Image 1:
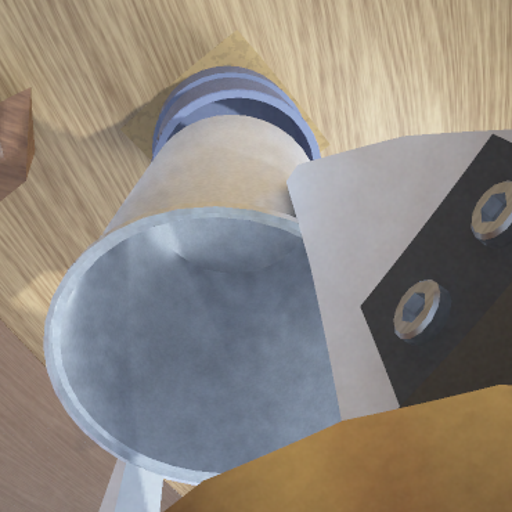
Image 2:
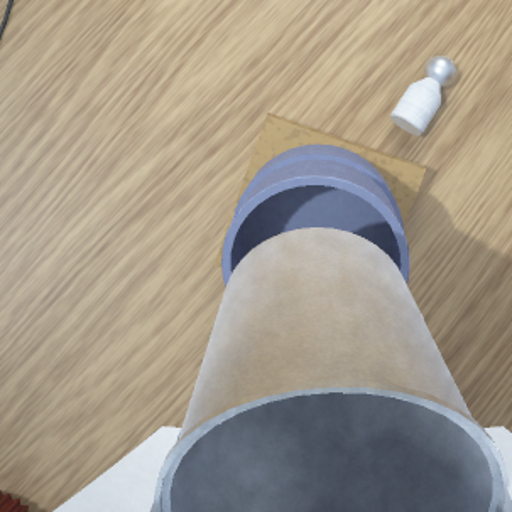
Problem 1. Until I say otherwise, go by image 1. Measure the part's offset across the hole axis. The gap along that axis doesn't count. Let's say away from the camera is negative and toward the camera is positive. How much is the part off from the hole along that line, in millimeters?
+2.2 mm
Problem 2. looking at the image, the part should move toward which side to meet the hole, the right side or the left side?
the right side
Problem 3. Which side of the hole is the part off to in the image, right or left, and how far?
Left, 3.7 mm
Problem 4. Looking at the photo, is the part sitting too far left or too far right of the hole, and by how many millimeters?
Too far left, 3.7 mm
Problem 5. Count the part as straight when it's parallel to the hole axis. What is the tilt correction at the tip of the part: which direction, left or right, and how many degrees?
Left, 5°
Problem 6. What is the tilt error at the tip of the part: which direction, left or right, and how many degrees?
Right, 5°
